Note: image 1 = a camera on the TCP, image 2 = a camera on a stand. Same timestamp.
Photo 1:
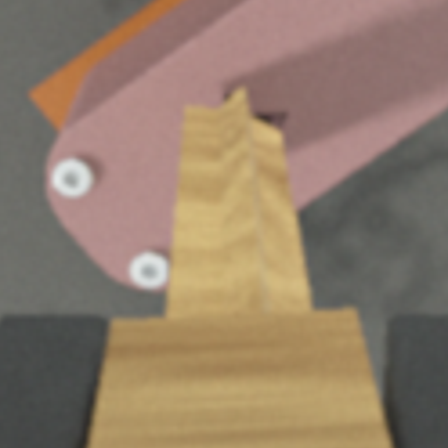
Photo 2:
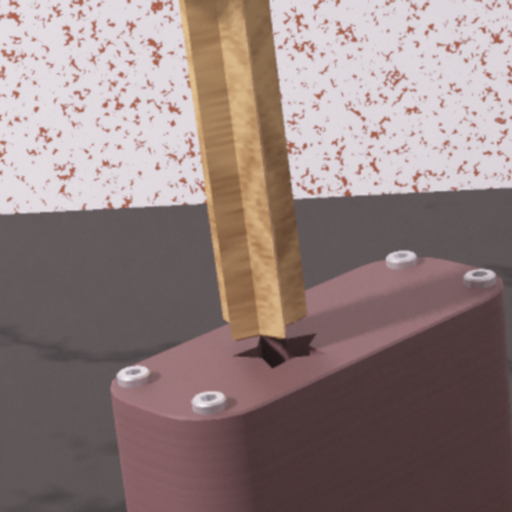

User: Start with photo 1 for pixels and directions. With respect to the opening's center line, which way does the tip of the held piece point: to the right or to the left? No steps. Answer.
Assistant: right

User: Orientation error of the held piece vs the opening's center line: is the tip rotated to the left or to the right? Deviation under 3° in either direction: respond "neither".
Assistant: neither

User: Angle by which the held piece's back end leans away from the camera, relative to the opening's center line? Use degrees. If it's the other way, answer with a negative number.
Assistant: 3.5

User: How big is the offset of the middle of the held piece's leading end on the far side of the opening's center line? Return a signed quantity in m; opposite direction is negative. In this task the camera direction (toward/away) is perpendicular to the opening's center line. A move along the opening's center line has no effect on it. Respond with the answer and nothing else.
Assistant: -0.003

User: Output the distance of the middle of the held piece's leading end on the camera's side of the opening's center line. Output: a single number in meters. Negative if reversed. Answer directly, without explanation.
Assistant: 0.003

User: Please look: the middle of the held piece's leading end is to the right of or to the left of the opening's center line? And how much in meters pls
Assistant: 0.002 m left
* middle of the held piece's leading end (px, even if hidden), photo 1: (228, 132)
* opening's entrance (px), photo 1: (242, 143)
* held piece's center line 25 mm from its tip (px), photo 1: (231, 210)
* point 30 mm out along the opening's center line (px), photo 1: (258, 223)
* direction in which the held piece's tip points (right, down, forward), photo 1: [-0.08, -0.40, 0.92]
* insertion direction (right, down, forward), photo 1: [-0.11, -0.33, 0.94]
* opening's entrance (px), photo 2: (281, 349)
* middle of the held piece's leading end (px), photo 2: (264, 326)
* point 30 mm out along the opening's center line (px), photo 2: (261, 157)
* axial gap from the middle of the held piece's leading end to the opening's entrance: 0.003 m
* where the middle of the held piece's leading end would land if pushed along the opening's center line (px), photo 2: (266, 345)
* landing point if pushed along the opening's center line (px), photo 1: (227, 126)

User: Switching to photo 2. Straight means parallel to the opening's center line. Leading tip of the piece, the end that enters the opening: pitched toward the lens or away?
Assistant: Away

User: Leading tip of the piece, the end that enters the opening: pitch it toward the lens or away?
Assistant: Toward the lens
